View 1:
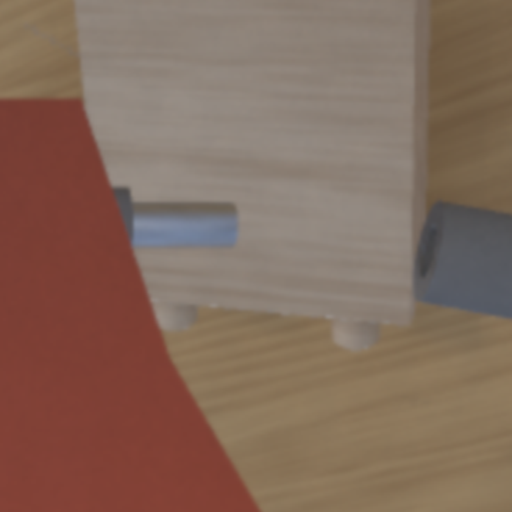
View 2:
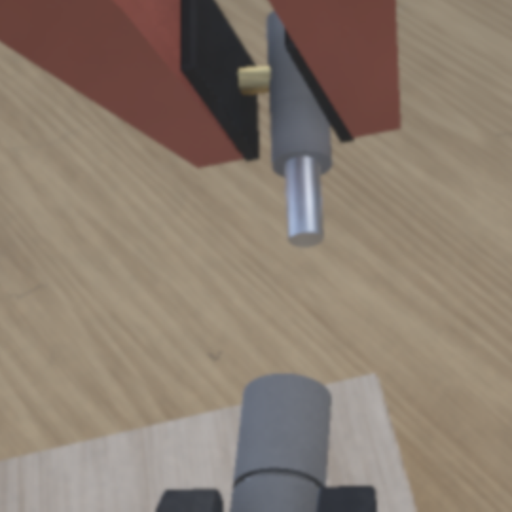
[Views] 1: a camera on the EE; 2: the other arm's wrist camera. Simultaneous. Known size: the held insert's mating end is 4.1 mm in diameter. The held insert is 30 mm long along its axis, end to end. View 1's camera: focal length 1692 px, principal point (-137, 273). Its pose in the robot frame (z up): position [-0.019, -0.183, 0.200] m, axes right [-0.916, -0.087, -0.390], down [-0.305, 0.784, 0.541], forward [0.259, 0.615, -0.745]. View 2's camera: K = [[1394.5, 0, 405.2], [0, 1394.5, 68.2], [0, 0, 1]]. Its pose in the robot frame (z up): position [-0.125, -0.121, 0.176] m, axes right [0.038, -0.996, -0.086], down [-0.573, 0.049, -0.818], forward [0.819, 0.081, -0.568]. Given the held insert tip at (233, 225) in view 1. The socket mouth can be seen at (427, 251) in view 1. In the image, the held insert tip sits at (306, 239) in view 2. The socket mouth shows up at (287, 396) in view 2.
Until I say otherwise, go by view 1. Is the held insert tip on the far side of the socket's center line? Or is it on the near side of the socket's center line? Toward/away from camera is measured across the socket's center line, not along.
near side
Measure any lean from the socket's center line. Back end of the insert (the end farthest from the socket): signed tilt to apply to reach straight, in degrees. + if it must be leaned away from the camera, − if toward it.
6.8°
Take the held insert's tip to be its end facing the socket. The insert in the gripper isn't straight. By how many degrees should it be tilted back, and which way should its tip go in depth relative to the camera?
6.8°, tip toward the camera
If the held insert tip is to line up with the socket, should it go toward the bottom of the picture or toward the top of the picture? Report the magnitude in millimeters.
0.9 mm up
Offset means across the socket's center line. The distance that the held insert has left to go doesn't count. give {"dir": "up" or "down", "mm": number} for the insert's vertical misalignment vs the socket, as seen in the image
{"dir": "down", "mm": 0.9}
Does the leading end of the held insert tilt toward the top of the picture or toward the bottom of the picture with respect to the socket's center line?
up
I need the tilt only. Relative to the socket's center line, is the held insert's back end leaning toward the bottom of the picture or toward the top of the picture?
down
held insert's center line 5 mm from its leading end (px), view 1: (177, 225)
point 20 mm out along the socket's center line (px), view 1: (207, 209)
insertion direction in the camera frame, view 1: [0.98, 0.19, -0.10]
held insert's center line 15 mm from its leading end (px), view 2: (300, 124)
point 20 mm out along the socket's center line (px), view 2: (301, 242)
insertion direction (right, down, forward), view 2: [-0.02, 0.72, -0.69]
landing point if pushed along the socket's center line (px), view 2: (294, 379)
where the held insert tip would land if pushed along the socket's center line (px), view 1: (434, 262)
